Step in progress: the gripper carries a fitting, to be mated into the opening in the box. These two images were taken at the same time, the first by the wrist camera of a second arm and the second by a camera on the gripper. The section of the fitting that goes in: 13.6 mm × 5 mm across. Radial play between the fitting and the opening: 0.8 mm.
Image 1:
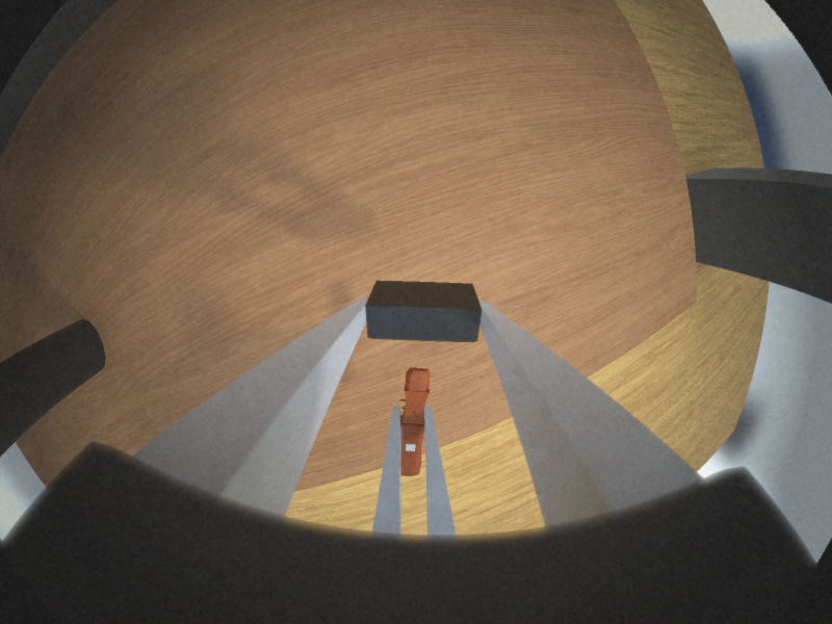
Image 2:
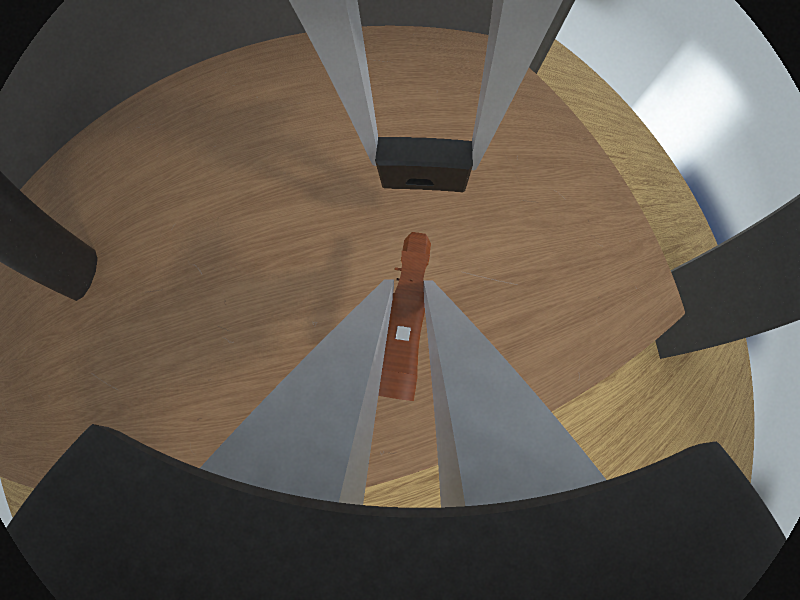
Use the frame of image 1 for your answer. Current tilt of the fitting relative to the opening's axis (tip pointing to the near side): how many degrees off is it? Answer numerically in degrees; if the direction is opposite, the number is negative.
-12
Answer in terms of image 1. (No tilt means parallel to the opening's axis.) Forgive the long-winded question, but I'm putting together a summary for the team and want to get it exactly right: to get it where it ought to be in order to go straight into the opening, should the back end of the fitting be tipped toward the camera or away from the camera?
Away
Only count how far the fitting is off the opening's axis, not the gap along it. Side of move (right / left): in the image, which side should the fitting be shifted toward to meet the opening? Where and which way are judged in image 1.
Left
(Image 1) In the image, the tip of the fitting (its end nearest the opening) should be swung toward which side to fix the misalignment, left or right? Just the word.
left
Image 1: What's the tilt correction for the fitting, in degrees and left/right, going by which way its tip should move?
4° left
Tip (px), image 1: [419, 369]
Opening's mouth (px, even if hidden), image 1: [418, 322]
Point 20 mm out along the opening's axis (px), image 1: [417, 356]
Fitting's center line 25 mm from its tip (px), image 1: [414, 407]
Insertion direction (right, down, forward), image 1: [0.02, -0.88, -0.48]
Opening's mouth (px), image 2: [419, 182]
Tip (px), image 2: [418, 234]
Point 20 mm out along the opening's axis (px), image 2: [417, 215]
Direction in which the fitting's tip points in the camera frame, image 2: [0.16, -0.94, 0.29]
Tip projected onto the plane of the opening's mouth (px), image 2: [421, 183]
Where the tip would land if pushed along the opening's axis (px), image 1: [420, 321]
